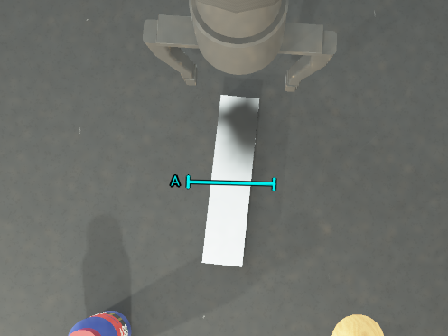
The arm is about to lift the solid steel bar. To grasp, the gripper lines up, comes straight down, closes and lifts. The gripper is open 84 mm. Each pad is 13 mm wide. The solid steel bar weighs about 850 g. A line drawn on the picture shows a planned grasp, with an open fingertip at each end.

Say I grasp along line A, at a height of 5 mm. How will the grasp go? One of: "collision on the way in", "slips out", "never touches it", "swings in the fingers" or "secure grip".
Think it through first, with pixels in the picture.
Open fingertips: [188, 181] and [274, 184]
Way in: clear.
The fingers overlap it by 13 mm from their tips.
Width at the pads: 38 mm
Once gripped, the pads press on it about 5° from head-on.
Weight: about 850 g
Center of mass: [231, 180], 2 mm horizontally from the middle of where it's gripped
The pads can hold that.
Answer: secure grip
